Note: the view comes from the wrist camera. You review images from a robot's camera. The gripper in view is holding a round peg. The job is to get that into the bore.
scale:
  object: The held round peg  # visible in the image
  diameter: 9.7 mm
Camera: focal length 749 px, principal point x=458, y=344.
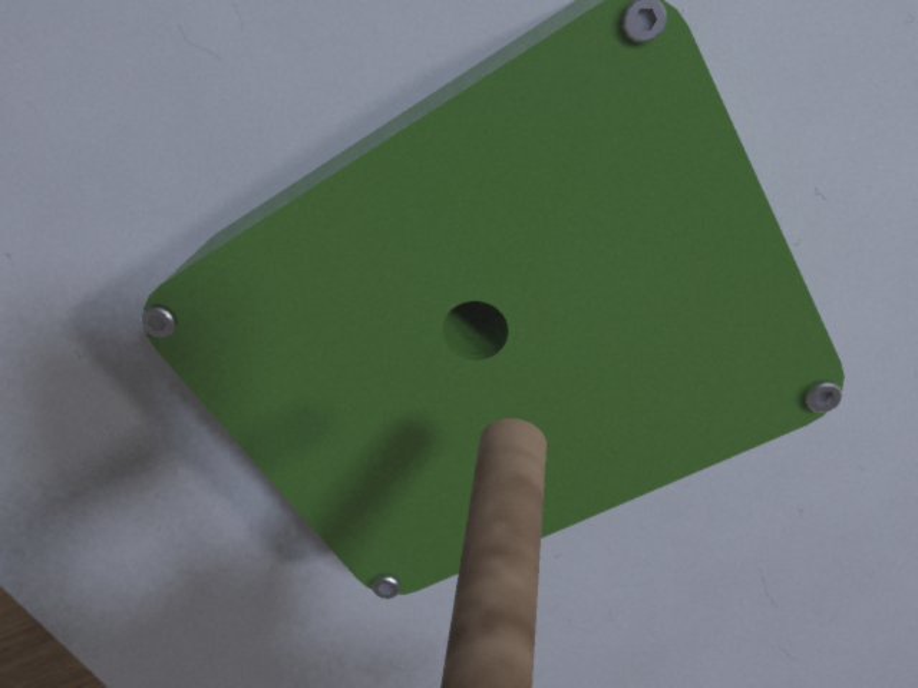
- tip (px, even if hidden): x=513, y=436
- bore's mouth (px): x=475, y=331
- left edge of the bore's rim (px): x=442, y=329
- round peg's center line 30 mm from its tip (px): x=493, y=621
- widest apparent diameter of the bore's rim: 66 px
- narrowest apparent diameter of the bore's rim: 59 px
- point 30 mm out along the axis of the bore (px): x=467, y=417
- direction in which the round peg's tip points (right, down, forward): [0.13, -0.61, 0.78]
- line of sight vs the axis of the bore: 26.1°
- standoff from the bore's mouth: 35.4 mm
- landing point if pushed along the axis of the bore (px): x=512, y=330
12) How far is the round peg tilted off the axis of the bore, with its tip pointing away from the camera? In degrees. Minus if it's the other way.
-11.1
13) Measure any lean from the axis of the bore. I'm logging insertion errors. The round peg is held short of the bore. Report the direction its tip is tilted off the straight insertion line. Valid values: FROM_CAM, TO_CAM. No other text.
TO_CAM
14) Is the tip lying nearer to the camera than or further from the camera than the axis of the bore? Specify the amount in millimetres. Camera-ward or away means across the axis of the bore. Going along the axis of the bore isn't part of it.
nearer, 0.5 mm
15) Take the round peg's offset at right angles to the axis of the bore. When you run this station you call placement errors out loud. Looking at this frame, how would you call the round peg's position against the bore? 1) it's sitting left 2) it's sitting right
2
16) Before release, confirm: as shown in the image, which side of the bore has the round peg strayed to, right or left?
Right
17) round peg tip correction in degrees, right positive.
-4.2
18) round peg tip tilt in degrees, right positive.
4.2
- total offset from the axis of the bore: 7.0 mm
